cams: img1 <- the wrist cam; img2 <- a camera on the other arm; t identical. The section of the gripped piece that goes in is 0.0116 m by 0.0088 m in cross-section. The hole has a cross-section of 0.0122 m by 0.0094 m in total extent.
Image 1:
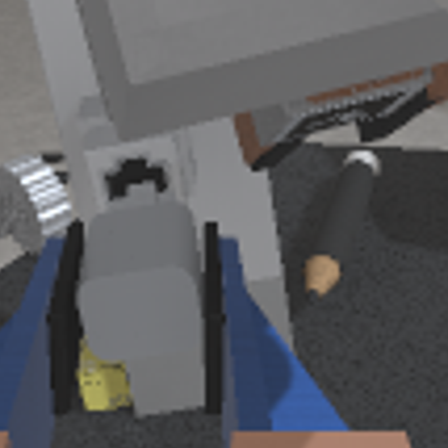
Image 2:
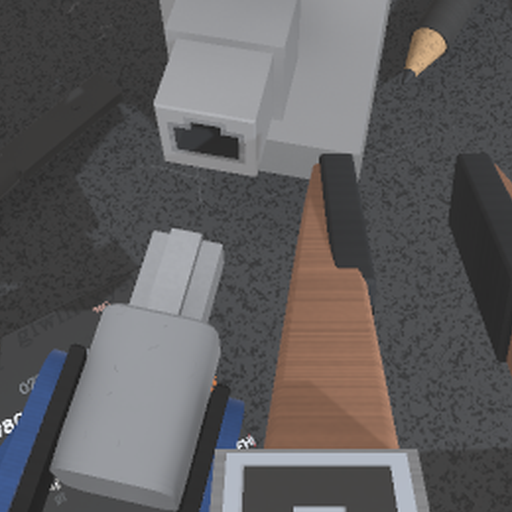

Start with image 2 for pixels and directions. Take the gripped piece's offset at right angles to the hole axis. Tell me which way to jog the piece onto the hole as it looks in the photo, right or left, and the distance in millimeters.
Left, 2.2 millimeters
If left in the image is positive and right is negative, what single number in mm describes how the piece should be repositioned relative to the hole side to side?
+2.2 mm
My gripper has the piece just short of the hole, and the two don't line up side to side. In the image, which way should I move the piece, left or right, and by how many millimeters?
Left, 2.2 mm
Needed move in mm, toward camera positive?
-4.2 mm
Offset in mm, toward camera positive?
4.2 mm
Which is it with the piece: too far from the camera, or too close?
Too close to the camera, 4.2 mm.
